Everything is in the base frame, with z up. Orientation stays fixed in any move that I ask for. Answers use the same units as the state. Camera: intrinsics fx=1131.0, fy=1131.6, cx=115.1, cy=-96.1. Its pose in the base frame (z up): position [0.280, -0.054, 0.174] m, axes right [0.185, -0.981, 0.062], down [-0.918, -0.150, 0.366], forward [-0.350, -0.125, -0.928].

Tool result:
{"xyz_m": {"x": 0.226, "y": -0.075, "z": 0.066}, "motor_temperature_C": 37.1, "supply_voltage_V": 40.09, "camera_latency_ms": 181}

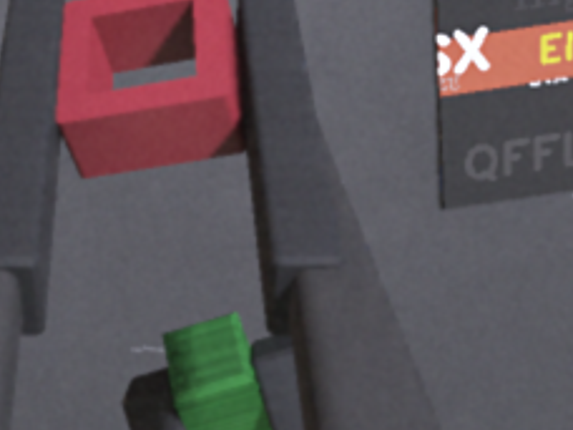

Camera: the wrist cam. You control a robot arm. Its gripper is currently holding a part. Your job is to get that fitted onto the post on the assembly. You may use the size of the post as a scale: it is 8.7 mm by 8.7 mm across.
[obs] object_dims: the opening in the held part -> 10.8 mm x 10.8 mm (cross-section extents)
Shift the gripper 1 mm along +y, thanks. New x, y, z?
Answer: {"x": 0.226, "y": -0.074, "z": 0.066}
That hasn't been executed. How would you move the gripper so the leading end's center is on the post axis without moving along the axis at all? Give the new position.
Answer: {"x": 0.222, "y": -0.072, "z": 0.077}
